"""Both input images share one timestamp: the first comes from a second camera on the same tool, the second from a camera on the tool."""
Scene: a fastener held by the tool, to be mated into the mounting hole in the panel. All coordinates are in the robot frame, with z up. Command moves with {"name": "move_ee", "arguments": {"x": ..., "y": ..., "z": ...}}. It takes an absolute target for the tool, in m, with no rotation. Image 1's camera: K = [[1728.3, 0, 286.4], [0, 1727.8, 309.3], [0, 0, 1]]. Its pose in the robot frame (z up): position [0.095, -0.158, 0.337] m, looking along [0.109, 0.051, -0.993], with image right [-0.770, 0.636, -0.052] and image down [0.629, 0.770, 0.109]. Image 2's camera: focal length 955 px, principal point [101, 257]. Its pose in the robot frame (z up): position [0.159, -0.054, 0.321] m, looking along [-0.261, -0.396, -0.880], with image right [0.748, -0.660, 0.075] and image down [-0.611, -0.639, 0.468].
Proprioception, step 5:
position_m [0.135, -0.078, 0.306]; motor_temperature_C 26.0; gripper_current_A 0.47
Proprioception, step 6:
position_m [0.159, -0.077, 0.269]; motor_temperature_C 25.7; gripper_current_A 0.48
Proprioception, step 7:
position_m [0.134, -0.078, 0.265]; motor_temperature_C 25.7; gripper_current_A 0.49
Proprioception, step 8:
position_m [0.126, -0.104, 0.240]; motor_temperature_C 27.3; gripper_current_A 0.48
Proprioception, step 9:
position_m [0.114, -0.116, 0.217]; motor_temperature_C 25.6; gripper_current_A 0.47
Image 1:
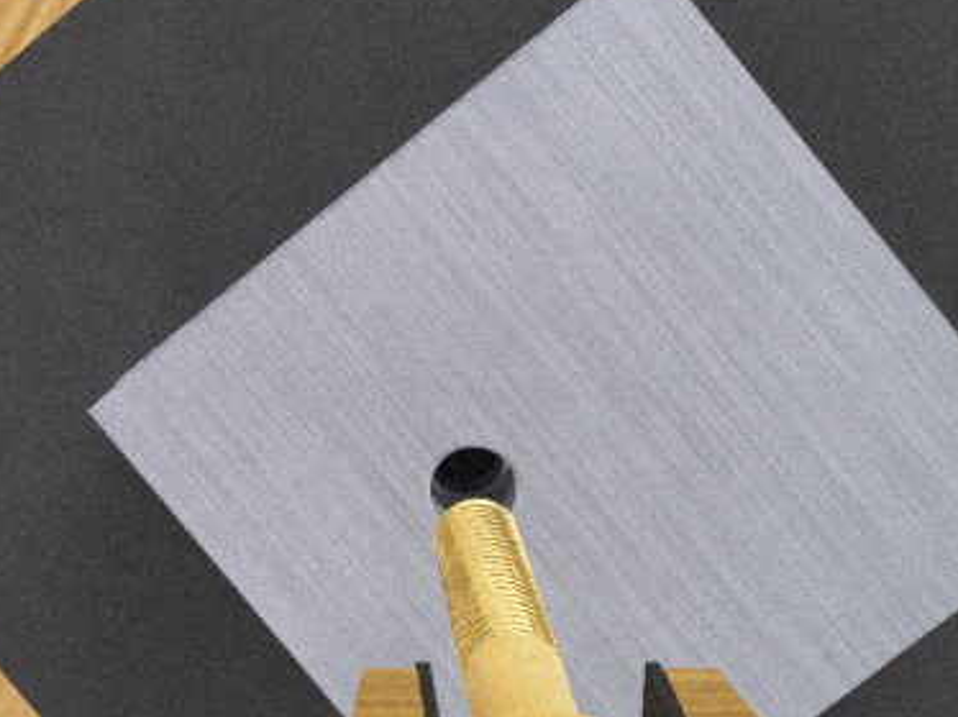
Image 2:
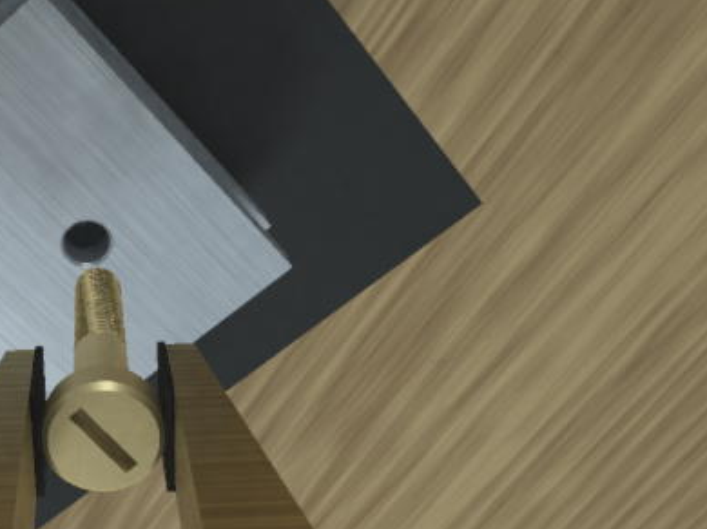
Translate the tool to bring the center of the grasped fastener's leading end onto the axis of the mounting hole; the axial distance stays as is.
{"name": "move_ee", "arguments": {"x": 0.113, "y": -0.116, "z": 0.217}}

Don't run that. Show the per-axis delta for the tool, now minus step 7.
[-0.020, -0.038, -0.048]
